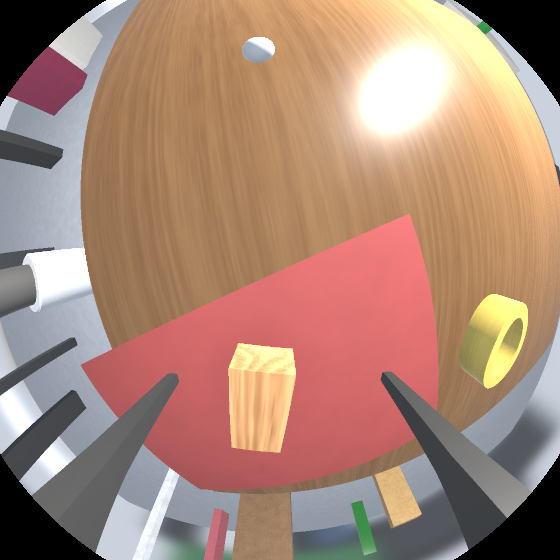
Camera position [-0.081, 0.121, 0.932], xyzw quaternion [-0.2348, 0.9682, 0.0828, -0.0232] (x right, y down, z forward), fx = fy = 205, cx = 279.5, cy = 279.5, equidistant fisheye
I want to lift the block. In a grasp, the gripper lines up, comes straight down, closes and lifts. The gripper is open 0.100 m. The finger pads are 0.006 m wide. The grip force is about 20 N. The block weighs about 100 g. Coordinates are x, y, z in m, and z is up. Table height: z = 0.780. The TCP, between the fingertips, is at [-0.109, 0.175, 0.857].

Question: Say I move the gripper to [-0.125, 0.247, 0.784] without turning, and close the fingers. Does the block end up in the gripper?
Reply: Yes.

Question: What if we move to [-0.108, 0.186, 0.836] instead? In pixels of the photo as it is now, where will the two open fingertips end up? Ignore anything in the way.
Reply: [186, 368] and [353, 369]
